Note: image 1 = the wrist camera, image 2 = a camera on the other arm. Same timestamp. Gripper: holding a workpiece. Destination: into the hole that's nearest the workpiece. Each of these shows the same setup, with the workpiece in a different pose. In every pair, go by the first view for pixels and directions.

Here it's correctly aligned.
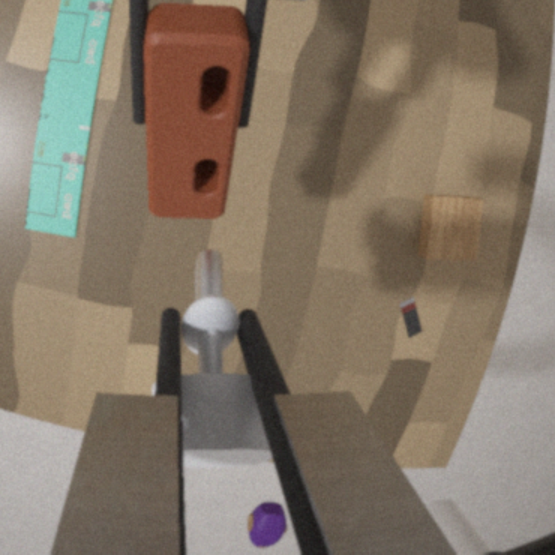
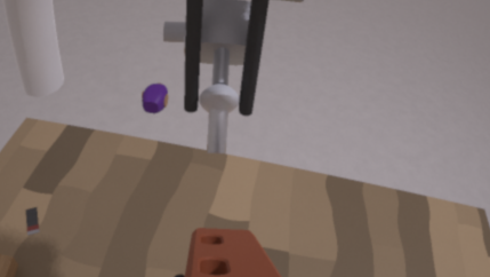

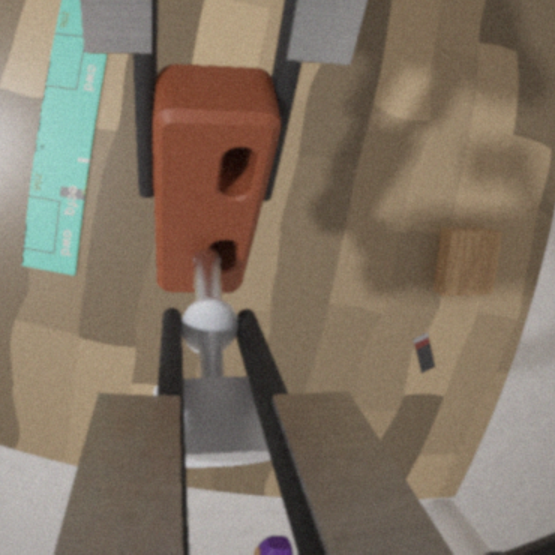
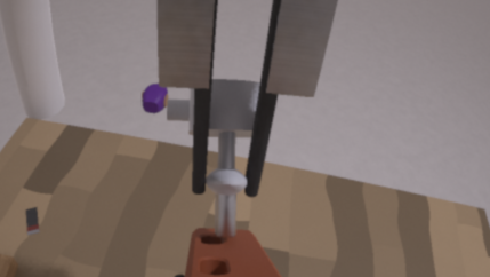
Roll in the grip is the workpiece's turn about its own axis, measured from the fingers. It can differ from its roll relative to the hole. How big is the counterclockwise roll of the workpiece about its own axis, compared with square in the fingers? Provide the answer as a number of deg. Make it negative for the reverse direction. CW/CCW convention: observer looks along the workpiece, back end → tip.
3
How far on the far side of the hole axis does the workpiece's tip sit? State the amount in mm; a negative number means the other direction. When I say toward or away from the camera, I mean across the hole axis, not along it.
-0.7
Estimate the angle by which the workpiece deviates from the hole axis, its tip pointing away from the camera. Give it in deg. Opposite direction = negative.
-2
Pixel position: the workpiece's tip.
(206, 263)
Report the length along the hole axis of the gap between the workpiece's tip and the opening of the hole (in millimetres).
2.3 mm

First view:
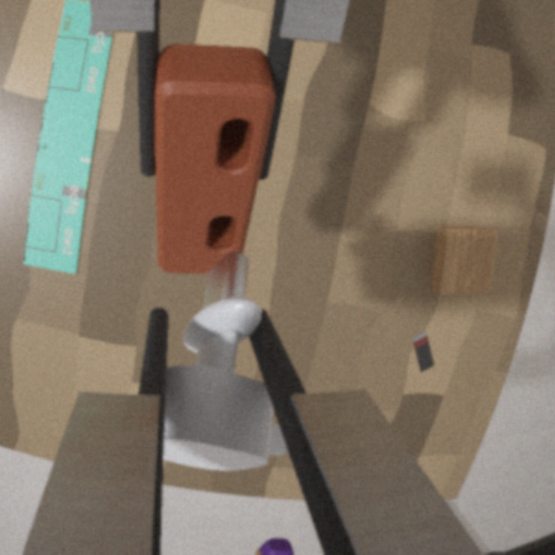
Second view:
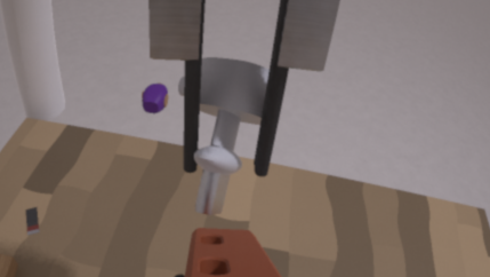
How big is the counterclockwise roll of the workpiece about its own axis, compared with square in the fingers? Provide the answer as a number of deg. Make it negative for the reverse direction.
-23
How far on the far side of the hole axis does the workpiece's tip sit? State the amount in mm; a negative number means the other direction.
1.6
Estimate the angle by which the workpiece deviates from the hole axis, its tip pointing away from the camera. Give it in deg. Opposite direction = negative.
1
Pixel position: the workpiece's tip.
(228, 266)
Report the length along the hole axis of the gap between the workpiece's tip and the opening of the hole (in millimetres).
10.8 mm

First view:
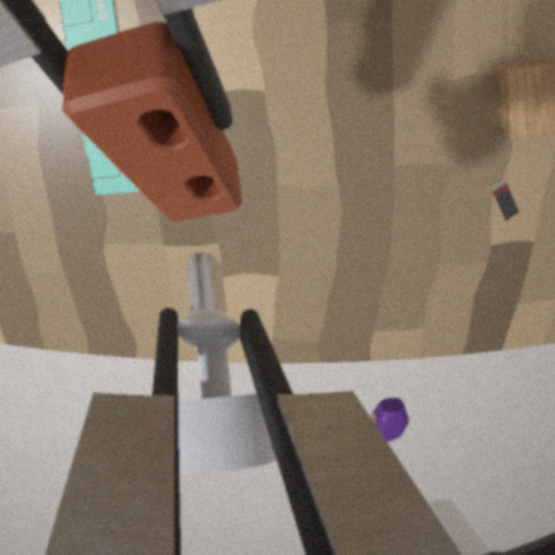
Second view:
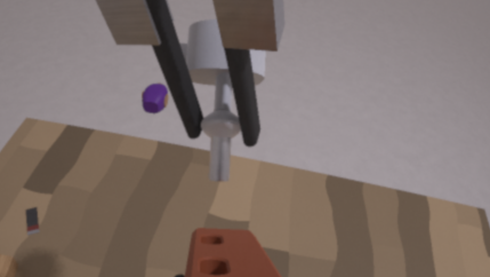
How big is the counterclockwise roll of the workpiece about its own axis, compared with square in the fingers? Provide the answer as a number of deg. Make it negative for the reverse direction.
20
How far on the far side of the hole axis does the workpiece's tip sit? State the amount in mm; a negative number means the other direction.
-2.5
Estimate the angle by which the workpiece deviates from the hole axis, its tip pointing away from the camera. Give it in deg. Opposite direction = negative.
0
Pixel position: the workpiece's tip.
(204, 260)
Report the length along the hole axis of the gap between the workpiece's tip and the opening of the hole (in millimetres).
24.4 mm

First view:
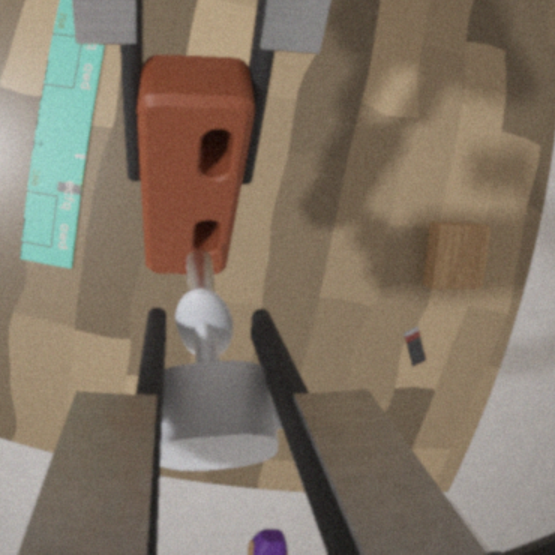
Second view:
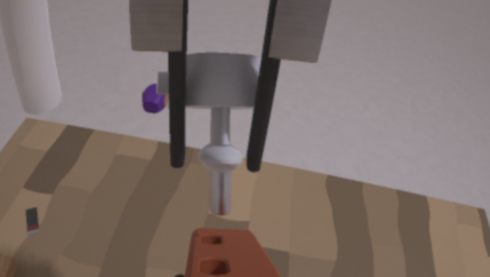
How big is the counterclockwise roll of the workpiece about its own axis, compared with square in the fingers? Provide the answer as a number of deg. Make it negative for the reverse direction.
9
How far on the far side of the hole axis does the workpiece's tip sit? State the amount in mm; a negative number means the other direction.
-1.9
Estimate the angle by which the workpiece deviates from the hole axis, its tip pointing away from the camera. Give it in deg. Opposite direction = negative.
6
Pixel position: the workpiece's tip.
(200, 267)
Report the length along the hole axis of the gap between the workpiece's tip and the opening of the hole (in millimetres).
12.2 mm

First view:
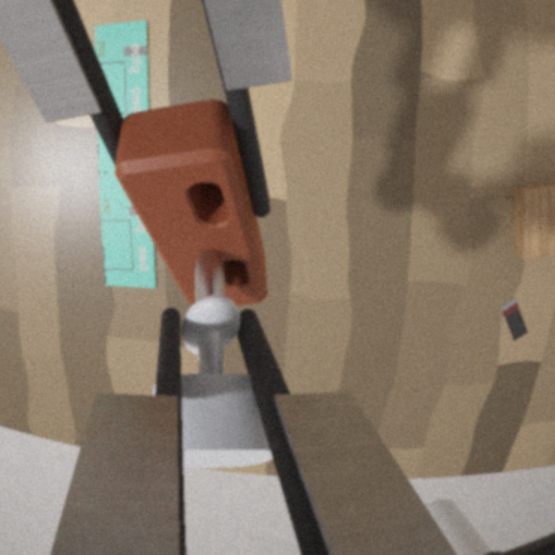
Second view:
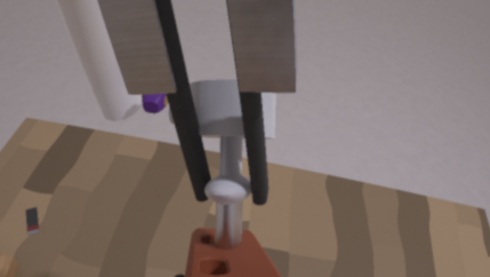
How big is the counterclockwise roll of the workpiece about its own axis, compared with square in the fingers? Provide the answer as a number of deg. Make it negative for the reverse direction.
-3
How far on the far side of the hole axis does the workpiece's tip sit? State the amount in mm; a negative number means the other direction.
-8.3
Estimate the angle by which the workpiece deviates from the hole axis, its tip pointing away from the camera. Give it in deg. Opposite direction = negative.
2
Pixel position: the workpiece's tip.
(208, 264)
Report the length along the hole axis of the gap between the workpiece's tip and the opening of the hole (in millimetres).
0.4 mm
